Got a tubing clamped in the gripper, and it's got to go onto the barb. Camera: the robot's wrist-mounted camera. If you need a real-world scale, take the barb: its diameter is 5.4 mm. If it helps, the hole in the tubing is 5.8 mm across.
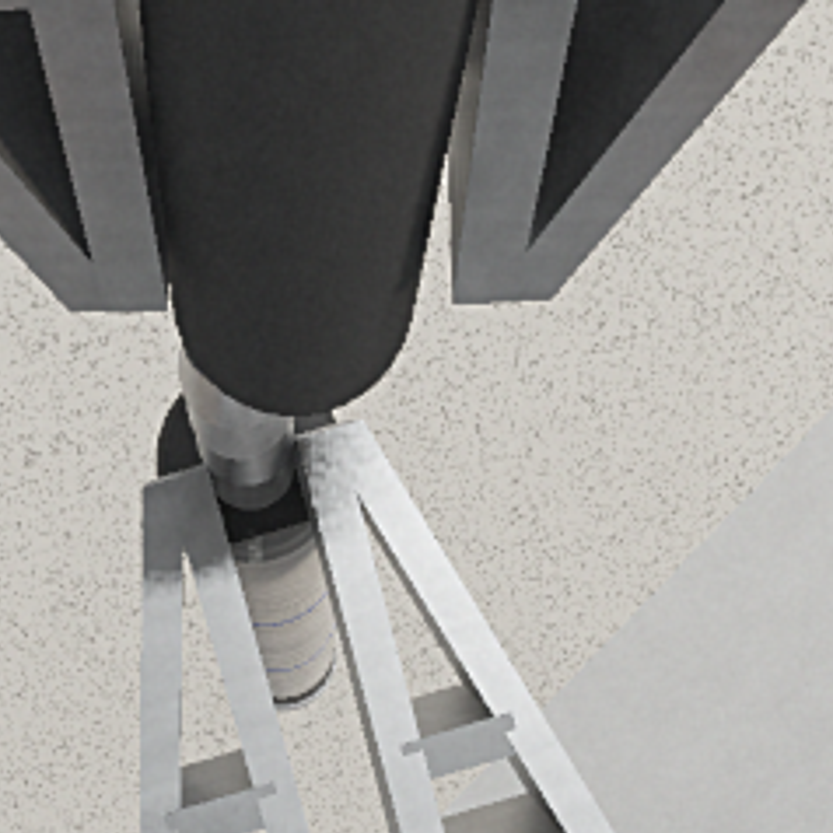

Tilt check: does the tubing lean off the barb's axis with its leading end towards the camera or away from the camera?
towards
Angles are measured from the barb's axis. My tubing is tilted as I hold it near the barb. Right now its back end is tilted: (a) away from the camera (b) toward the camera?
a
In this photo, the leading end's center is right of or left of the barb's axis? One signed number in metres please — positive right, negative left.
0.0030
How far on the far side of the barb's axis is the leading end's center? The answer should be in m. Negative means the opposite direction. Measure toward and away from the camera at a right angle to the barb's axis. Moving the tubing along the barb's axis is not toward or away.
-0.0004
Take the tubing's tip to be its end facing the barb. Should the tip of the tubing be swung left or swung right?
It should be swung right.
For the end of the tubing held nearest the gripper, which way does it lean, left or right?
right
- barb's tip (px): (227, 333)
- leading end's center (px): (292, 292)
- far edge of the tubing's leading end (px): (278, 165)
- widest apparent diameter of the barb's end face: 101 px
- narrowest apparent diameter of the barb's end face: 93 px
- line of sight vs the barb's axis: 16°
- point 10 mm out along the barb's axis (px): (214, 257)
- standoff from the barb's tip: 0.0060 m
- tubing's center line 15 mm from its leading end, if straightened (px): (285, 147)
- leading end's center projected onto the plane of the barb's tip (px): (295, 336)
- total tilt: 7°
